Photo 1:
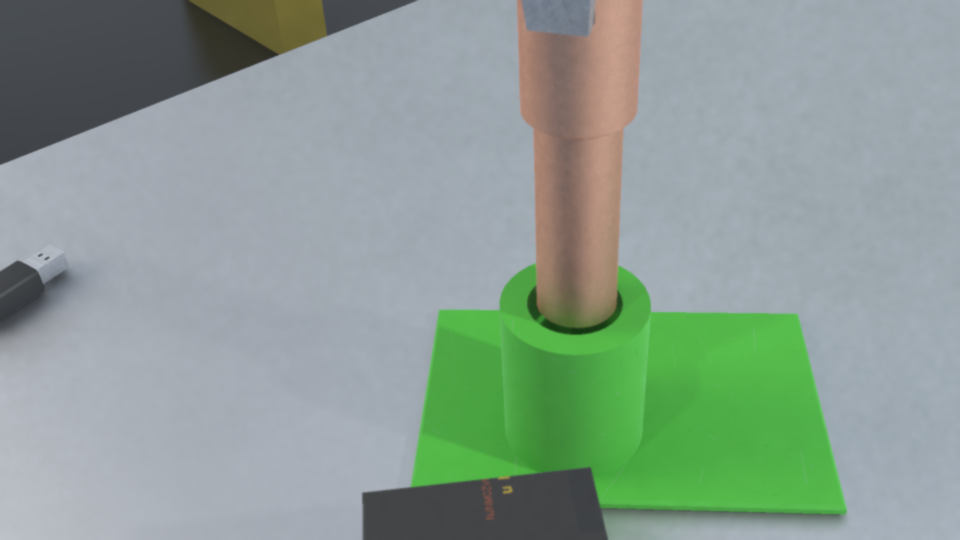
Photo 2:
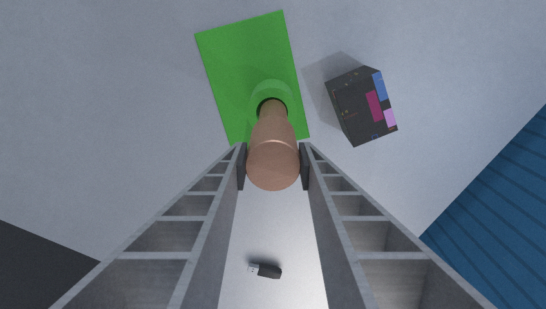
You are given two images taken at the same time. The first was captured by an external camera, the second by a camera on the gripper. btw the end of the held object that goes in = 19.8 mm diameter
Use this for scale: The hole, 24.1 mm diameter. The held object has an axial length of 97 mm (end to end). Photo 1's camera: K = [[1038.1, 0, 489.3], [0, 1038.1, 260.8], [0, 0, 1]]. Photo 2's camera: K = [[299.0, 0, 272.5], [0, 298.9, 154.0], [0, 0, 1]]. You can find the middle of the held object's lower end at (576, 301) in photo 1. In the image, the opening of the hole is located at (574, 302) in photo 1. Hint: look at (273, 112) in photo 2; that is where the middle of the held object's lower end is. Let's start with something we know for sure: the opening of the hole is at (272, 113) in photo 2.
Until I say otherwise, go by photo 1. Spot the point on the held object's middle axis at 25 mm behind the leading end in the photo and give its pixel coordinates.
(577, 220)
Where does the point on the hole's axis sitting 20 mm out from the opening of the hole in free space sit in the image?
(575, 239)
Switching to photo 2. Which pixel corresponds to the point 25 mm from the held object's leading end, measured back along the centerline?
(273, 122)
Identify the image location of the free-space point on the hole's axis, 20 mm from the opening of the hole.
(271, 120)
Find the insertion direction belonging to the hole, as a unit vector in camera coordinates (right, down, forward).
[0.00, -0.38, 0.93]
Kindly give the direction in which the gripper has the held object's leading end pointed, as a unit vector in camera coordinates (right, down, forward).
[0.00, -0.38, 0.92]
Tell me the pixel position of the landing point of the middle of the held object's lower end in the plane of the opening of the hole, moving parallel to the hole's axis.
(273, 112)
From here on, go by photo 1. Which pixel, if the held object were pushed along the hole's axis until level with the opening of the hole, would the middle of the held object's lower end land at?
(576, 305)
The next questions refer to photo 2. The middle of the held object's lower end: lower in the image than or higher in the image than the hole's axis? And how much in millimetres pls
1 mm higher
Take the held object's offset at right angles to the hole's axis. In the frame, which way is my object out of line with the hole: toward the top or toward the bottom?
top
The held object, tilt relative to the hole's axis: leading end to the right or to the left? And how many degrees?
0 degrees
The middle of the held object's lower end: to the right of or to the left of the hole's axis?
Right
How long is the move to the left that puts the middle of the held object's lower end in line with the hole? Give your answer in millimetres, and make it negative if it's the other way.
1
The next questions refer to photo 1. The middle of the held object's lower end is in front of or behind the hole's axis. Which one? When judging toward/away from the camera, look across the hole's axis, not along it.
In front
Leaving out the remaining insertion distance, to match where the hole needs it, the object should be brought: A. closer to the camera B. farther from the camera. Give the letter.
B
